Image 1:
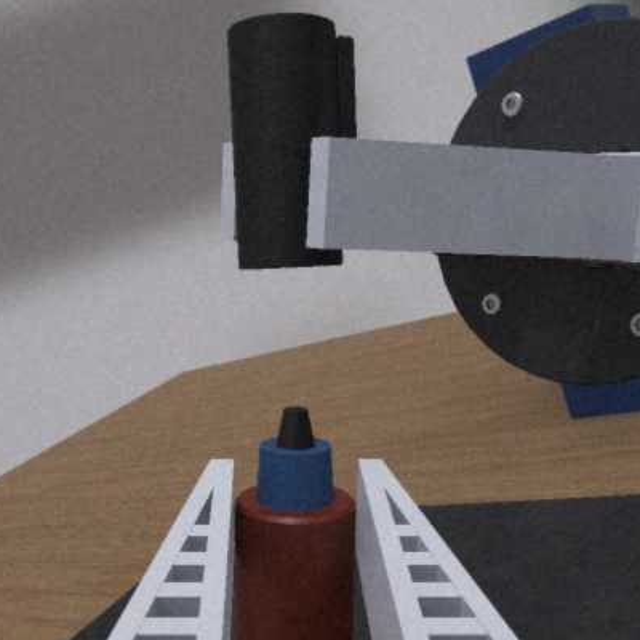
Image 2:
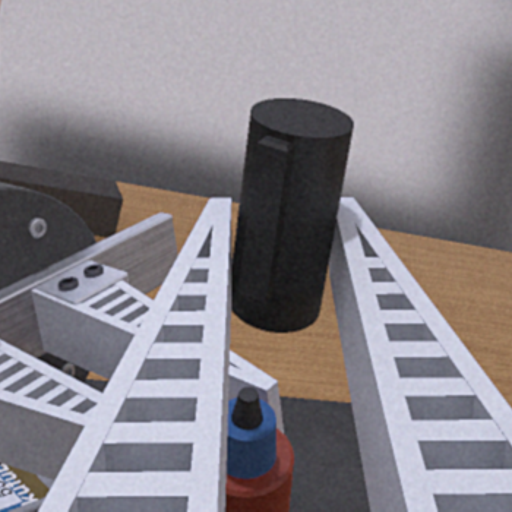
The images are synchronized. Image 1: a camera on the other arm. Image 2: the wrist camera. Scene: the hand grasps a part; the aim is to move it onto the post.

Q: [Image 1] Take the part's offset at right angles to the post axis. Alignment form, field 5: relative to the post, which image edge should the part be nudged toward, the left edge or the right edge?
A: Right edge

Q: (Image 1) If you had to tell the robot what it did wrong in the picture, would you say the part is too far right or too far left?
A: I'd say it's too far left.

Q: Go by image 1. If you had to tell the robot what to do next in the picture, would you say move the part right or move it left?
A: I'd say move it right.

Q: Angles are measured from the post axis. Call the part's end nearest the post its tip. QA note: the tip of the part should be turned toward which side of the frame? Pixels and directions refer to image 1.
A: Left

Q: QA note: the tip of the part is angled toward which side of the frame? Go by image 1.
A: Right

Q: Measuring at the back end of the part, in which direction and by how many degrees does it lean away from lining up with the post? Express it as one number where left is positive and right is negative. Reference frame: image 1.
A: +2.7°

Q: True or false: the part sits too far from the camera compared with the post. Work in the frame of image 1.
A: True

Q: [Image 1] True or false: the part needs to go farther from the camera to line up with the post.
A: False

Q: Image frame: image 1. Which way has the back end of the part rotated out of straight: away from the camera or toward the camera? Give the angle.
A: Away from the camera, 2.5°

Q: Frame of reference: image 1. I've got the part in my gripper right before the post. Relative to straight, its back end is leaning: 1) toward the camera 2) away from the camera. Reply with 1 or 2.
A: 2

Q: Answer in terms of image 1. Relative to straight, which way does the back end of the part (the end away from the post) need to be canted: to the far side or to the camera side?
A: Camera side
